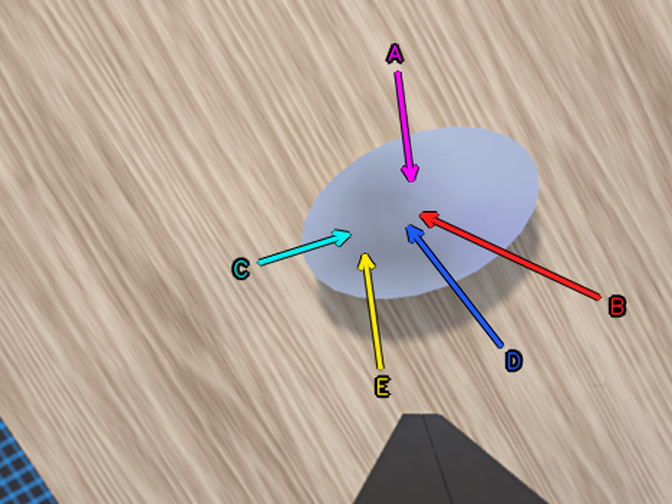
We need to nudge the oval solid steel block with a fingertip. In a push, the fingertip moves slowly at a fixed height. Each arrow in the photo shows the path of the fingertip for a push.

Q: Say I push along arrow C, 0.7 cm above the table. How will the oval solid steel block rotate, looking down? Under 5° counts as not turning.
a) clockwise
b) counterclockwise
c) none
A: c
